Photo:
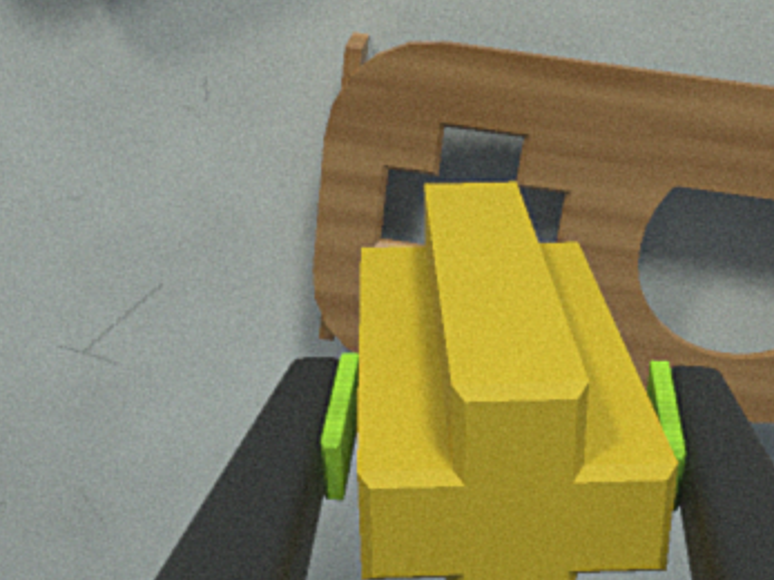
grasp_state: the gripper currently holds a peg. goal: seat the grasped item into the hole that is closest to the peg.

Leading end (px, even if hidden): (468, 283)
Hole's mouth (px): (471, 220)
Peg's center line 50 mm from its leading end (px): (503, 458)
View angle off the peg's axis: 23 degrees
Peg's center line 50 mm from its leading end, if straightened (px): (451, 469)
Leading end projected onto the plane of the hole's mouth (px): (477, 182)
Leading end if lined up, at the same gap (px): (460, 326)
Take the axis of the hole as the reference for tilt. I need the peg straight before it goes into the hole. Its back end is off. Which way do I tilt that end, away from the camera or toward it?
Away from the camera.
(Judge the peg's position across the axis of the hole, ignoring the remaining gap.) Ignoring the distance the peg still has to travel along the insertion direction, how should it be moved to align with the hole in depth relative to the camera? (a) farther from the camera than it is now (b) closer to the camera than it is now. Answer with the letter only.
a
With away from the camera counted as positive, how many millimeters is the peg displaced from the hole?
-7.2 mm
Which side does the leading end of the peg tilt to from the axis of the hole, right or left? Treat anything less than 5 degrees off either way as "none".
Left
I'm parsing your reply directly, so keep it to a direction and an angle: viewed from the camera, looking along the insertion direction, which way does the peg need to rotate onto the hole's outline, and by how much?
clockwise 8°
